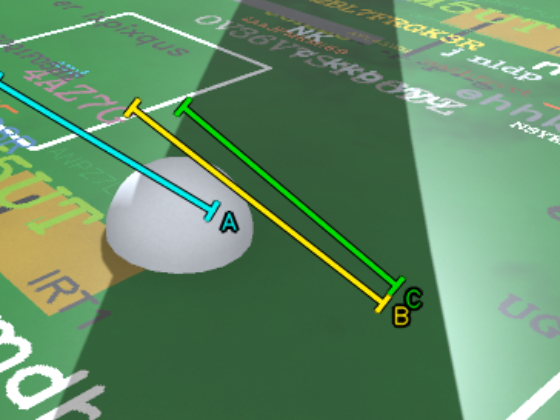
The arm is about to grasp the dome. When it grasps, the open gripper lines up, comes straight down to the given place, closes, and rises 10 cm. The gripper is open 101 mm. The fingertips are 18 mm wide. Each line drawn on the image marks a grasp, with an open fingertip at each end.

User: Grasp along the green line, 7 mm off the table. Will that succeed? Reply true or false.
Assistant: false
